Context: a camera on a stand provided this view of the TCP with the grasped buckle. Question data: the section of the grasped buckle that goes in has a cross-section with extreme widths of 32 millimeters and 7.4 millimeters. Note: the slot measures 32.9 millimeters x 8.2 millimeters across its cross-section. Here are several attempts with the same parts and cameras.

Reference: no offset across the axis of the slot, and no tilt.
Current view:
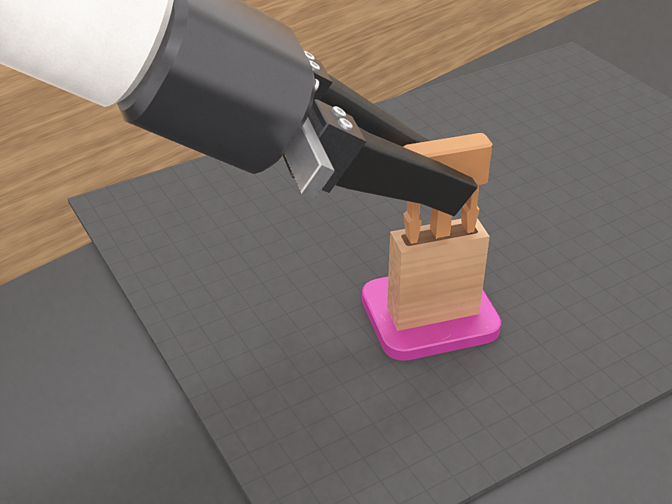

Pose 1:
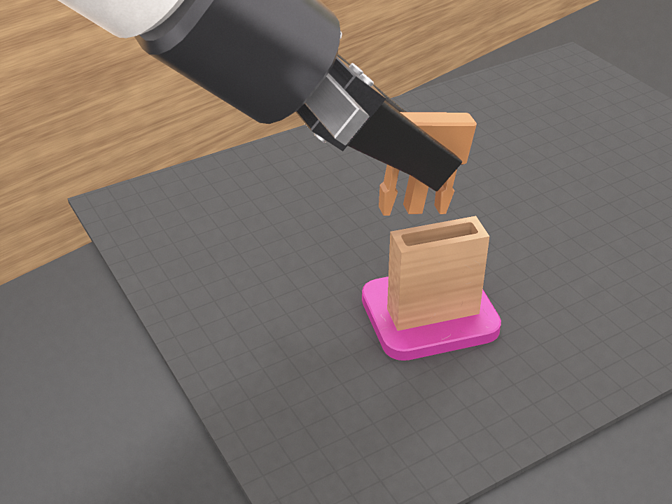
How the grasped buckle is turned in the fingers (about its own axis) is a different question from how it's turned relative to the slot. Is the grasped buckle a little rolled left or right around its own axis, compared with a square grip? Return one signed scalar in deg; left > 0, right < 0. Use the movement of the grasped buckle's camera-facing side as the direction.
+11
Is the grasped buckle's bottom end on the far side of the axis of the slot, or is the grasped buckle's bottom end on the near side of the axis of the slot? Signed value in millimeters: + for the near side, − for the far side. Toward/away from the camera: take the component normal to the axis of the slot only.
-6.0
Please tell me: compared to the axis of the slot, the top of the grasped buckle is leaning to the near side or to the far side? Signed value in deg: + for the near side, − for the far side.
-5
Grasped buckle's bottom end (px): (412, 209)
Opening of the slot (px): (439, 233)
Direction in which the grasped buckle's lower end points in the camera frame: [-0.14, 0.81, 0.58]

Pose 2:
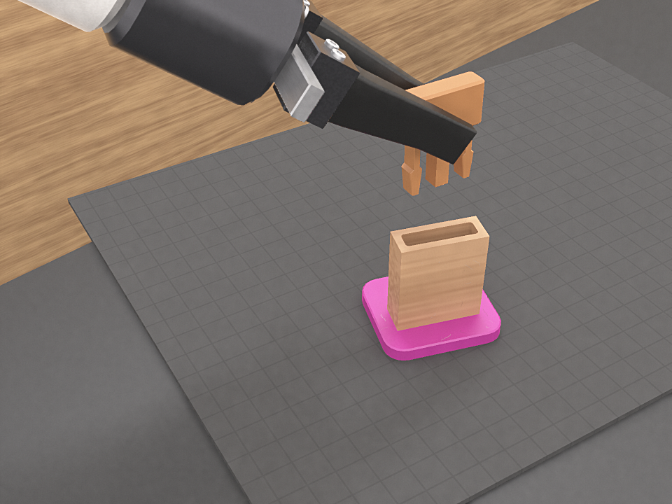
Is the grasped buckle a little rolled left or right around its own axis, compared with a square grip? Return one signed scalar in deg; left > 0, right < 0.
-14
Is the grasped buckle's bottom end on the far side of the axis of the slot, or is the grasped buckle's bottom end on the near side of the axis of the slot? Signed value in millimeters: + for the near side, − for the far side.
-7.0
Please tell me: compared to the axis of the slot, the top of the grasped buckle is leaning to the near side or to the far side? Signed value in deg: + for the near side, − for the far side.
-2
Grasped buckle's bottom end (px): (436, 181)
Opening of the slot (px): (439, 233)
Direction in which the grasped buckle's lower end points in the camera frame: [0.02, 0.79, 0.61]

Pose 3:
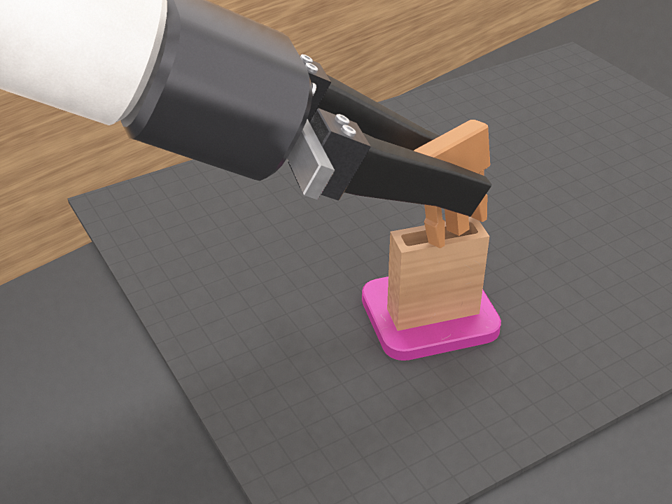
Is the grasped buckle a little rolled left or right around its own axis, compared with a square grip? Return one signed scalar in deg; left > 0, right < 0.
-24
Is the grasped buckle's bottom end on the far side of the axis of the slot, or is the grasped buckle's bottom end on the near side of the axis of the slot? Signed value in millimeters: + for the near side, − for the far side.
-1.7
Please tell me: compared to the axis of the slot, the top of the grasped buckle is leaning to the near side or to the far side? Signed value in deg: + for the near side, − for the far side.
-5
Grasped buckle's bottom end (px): (458, 230)
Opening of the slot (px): (439, 233)
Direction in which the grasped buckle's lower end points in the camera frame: [0.14, 0.82, 0.55]

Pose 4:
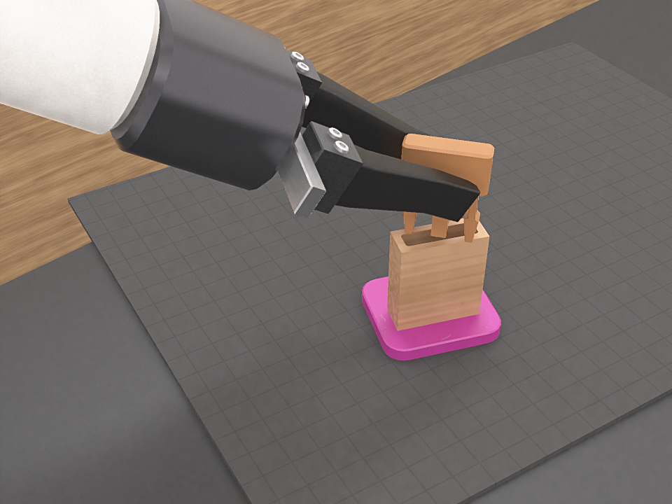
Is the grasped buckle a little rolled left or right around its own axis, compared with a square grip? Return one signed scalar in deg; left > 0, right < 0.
+29
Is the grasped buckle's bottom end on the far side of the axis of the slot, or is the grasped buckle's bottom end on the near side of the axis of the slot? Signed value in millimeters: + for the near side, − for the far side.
+0.1
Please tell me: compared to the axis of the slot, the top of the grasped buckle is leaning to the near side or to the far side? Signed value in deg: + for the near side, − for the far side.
0
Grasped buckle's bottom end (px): (439, 232)
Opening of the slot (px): (439, 233)
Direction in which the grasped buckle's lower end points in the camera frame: [-0.01, 0.77, 0.64]

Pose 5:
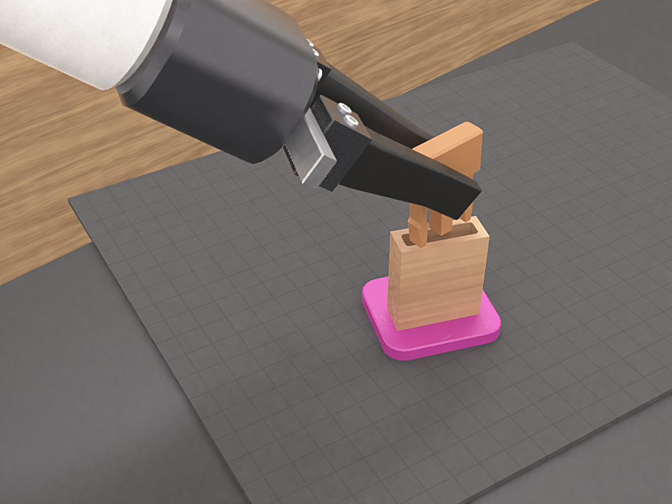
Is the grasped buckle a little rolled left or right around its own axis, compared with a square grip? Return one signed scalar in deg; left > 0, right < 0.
-22
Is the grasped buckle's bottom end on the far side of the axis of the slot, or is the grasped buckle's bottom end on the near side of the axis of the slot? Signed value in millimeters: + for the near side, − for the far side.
+2.1
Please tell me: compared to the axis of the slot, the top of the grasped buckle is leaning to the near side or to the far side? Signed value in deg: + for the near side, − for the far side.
+1
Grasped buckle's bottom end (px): (440, 229)
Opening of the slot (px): (439, 233)
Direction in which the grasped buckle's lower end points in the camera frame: [0.05, 0.76, 0.65]

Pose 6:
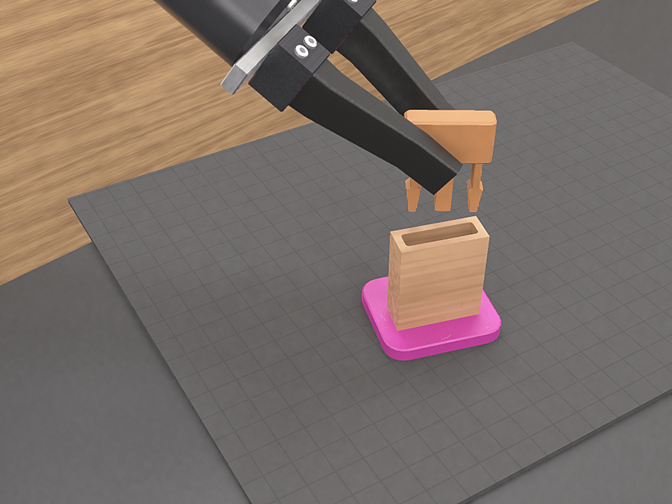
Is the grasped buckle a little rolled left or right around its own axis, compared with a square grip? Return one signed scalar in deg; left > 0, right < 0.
-21
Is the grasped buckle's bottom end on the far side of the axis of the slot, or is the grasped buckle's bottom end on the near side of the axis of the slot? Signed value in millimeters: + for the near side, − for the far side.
-5.4
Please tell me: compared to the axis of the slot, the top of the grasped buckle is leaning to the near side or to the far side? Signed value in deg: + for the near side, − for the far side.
0
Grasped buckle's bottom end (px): (442, 206)
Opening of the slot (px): (439, 233)
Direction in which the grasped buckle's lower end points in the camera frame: [0.00, 0.77, 0.64]
